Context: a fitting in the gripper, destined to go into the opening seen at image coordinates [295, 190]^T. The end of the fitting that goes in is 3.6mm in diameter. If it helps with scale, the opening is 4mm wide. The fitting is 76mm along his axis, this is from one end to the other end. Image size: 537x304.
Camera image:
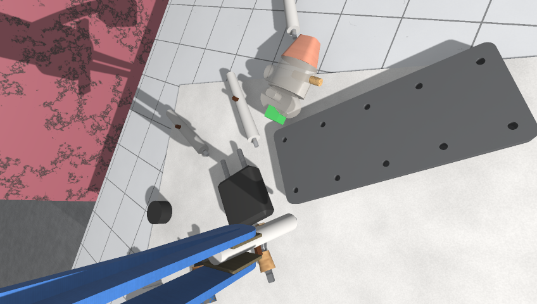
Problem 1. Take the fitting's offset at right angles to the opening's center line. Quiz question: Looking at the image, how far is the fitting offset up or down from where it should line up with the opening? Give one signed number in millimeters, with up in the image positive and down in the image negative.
-20 mm
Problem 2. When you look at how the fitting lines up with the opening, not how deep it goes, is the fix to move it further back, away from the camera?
Yes
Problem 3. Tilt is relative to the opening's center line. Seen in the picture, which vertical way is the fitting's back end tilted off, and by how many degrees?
Down, 9°
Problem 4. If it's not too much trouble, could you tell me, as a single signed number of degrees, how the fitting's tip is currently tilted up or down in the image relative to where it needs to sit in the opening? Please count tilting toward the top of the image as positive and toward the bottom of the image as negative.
+9°
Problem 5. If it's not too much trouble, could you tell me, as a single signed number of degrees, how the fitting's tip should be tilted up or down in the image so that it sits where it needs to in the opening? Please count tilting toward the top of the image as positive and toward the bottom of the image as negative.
-9°
